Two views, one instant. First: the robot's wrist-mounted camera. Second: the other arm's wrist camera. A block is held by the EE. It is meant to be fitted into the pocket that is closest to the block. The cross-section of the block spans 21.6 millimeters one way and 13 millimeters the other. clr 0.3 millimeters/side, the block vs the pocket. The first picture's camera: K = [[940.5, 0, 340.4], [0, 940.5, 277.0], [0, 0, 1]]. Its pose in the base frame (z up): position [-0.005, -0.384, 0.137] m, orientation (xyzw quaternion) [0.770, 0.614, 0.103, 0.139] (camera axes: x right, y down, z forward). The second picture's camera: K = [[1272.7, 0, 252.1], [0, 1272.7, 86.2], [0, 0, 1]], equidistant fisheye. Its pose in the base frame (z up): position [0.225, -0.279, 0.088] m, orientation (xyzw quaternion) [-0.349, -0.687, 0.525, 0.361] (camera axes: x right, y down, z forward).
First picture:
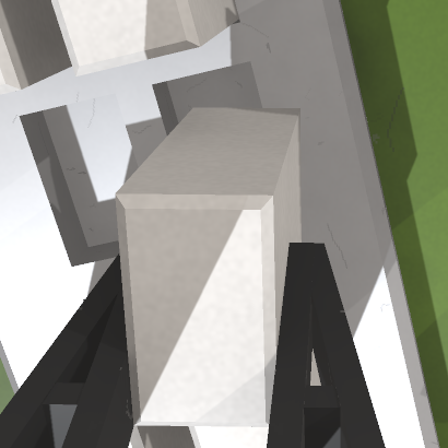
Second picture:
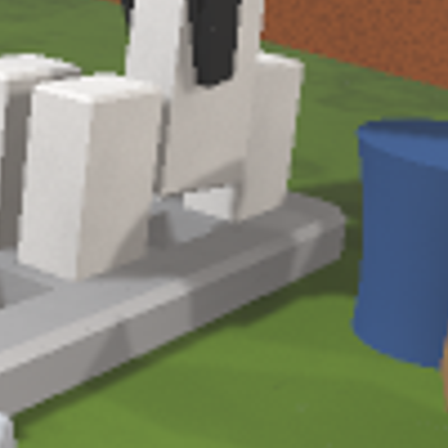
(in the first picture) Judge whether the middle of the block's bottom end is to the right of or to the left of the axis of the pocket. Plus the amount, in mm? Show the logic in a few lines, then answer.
Tip at (250, 191), pocket at (223, 153)
Gap along the axis ≈ 11.3 mm
Pushed straight in, it lands at (258, 170)
Its miss has a component of 34.7 px to the right
Scale that way ≈ 7.27 px/mm
Offset = 34.7 / 7.27 = 4.8 mm
So: Right, 4.8 mm
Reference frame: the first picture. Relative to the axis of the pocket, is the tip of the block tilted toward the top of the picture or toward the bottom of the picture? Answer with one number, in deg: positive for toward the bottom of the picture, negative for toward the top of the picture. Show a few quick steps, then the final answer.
Tip at (250, 191)
30 mm back along its center line: (217, 273)
If it were straight, that would be at (218, 270)
The difference has a component of 2.5 px toward the bottom of the picture
At about 9.76 px/mm, that's 2.5 / 9.76 = 0.3 mm
Its rear end leans asin(0.3 / 30) = 1° that way, so its tip points toward the top of the picture
So: -1
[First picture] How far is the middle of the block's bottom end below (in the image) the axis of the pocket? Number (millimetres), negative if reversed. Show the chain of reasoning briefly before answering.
Tip at (250, 191), pocket at (223, 153)
Gap along the axis ≈ 11.3 mm
Pushed straight in, it lands at (258, 170)
Its miss has a component of 17.7 px toward the bottom of the picture
Scale that way ≈ 7.15 px/mm
Offset = 17.7 / 7.15 = 2.5 mm
So: 2.5
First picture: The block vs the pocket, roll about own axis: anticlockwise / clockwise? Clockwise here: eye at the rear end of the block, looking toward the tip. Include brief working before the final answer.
Across its tip, its midline runs from (206, 191) to (293, 192)
Matched to the pocket, that would run from (208, 201) to (292, 182)
So it's rolled about 13° clockwise
So: Clockwise
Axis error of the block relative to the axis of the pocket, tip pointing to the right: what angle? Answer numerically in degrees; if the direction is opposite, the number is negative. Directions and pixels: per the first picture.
0
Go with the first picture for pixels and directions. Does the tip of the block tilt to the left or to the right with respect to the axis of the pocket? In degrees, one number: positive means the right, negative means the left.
0
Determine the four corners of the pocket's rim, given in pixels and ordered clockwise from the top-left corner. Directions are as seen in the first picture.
(151, 84), (250, 61), (291, 218), (197, 239)
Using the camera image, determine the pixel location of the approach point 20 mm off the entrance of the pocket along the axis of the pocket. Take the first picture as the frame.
(201, 190)
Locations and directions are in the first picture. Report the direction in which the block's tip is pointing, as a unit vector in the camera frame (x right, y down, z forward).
[0.02, -0.35, 0.94]
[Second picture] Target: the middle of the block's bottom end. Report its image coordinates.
(179, 183)
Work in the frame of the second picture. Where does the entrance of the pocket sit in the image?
(165, 229)
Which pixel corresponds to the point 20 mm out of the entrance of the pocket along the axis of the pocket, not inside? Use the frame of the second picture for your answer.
(176, 132)
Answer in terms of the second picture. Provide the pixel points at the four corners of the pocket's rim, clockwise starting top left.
(105, 231), (167, 210), (222, 227), (162, 249)
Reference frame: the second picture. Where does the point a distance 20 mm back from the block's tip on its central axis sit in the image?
(190, 82)
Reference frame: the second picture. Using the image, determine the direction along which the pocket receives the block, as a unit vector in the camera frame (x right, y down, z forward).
[-0.13, 0.97, 0.19]
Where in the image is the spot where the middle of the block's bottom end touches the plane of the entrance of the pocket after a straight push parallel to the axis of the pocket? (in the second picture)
(172, 238)
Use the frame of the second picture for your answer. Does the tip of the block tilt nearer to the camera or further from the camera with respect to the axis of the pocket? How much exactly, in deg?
0°
